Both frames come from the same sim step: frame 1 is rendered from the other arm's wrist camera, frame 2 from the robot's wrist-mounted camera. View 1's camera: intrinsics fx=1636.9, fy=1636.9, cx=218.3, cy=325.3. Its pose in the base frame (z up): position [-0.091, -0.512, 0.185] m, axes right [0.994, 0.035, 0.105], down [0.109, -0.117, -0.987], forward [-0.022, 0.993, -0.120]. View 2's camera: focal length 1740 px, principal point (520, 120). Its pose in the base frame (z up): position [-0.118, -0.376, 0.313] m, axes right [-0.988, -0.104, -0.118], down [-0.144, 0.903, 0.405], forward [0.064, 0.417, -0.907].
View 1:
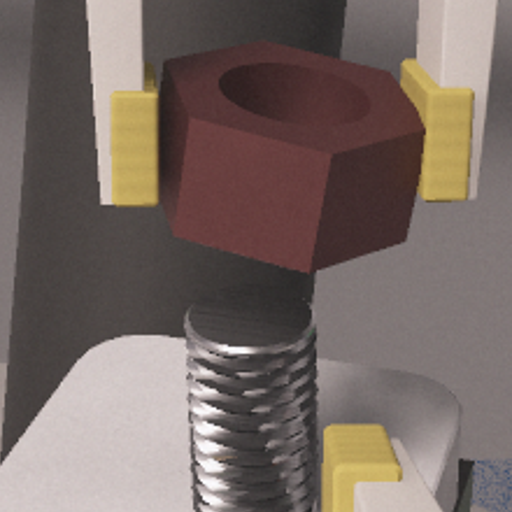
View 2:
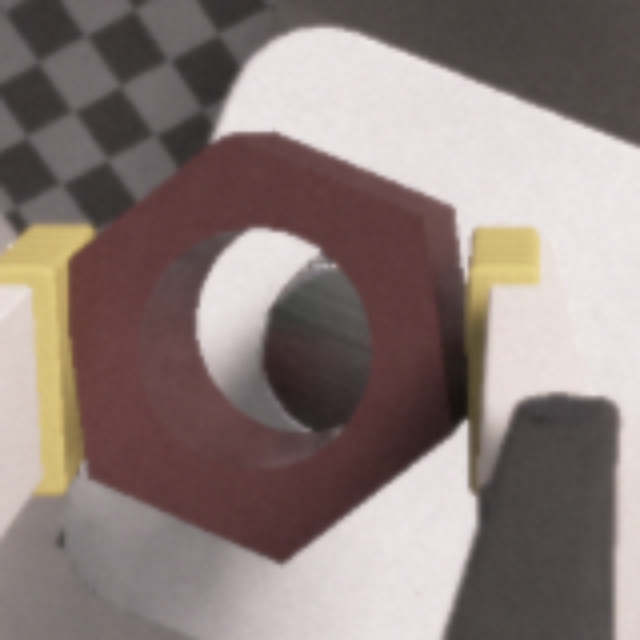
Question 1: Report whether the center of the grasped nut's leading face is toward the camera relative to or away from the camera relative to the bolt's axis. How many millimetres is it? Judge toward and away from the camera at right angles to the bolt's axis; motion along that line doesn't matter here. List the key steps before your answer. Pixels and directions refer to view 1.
Leading end at (275, 208), bolt at (250, 315)
Gap along the axis ≈ 20.2 mm
Pushed straight on, it lands at (277, 333)
Its miss has a component of 19.3 px toward the camera
Scale that way ≈ 3.59 px/mm
Offset = 19.3 / 3.59 = 5.4 mm
So: Toward, 5.4 mm
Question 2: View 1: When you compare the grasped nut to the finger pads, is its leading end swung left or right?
Left
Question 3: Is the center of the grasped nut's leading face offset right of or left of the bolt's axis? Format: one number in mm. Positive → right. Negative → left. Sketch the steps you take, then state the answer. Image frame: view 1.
Leading end at (275, 208), bolt at (250, 315)
Gap along the axis ≈ 20.2 mm
Pushed straight on, it lands at (277, 333)
Its miss has a component of 26.7 px right
Scale that way ≈ 6.92 px/mm
Offset = 26.7 / 6.92 = 3.9 mm
So: 3.9
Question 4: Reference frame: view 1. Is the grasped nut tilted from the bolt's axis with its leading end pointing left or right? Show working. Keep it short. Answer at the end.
Leading end at (275, 208)
10 mm back along its center line: (286, 141)
If it were straight, that would be at (274, 141)
The difference has a component of 12.7 px right
At about 7.48 px/mm, that's 12.7 / 7.48 = 1.7 mm
Its rear end leans asin(1.7 / 10) = 10° that way, so its leading end points left
So: Left
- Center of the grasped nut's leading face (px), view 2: (302, 324)
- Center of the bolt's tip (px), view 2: (349, 354)
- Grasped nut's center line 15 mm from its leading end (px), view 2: (259, 346)
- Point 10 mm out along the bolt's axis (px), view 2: (344, 368)
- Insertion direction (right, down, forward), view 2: [-0.05, -0.01, 1.00]
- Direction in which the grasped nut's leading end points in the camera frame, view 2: [0.12, -0.01, 0.99]
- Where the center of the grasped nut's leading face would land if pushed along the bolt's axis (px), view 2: (316, 301)
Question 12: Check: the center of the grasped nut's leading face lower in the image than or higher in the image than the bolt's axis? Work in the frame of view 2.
Higher
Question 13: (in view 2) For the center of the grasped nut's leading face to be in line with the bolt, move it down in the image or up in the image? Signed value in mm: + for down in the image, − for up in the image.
5.7
